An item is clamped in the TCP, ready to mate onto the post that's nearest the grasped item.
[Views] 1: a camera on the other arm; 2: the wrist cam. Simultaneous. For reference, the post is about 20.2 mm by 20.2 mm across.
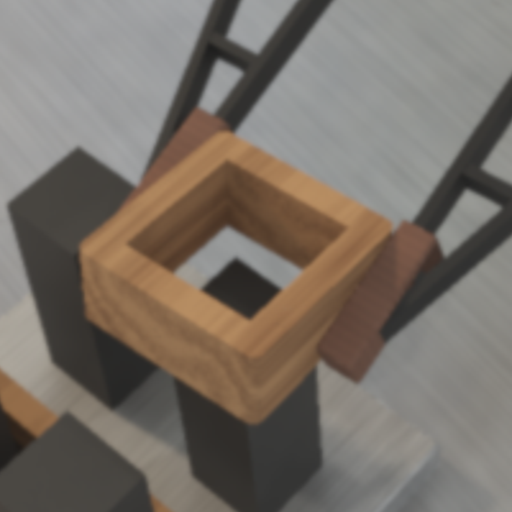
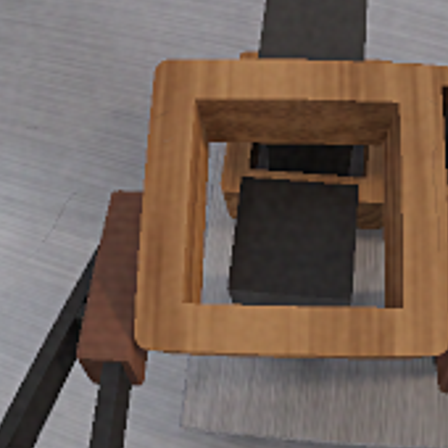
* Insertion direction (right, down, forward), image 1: [0.05, 0.67, 0.74]

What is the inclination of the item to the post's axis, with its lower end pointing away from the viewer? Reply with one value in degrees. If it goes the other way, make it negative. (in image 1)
-6

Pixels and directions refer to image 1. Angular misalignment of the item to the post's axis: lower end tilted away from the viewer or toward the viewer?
Toward
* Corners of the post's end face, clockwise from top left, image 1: (163, 322), (235, 256), (313, 311), (241, 381)

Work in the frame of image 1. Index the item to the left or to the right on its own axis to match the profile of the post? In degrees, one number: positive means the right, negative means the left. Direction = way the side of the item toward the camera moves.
-4

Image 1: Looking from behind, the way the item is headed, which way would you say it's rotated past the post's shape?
Counterclockwise.
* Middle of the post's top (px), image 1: (238, 316)
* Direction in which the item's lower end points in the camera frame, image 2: [0.00, 0.21, 0.98]

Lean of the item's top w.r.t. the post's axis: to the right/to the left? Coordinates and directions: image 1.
Right

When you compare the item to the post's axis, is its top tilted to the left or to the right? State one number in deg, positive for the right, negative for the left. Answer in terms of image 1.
5
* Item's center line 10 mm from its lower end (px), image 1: (237, 266)
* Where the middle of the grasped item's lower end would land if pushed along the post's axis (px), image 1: (239, 316)
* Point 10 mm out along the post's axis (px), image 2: (294, 213)
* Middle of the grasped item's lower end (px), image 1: (237, 303)

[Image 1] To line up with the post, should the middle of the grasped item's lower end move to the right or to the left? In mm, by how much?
Left, 0.2 mm
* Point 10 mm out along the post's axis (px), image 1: (234, 286)
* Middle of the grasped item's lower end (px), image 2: (294, 228)
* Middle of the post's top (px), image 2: (294, 235)
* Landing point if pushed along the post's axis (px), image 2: (294, 237)
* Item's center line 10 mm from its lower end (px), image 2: (294, 213)
